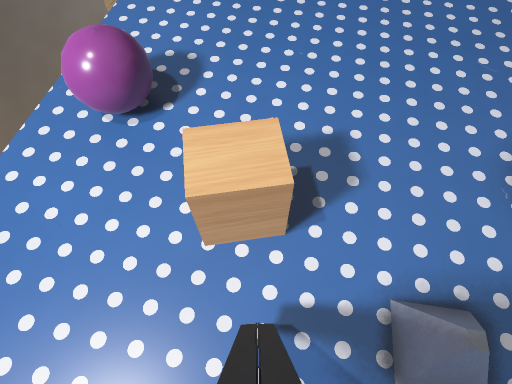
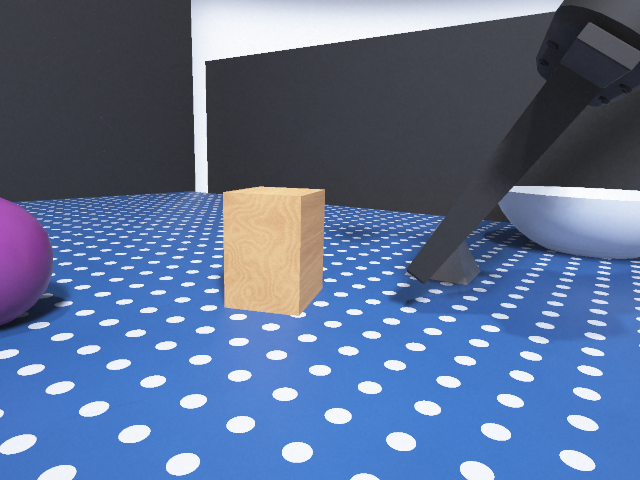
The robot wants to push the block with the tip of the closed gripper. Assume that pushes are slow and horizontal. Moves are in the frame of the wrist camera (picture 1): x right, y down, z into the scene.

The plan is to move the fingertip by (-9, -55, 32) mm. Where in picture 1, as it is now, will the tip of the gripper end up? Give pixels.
(242, 214)

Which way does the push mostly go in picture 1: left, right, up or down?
up

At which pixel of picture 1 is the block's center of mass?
(238, 186)

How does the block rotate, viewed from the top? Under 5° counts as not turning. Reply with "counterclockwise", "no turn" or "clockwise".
no turn

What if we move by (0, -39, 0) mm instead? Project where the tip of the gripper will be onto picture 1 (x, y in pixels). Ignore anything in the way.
(257, 254)
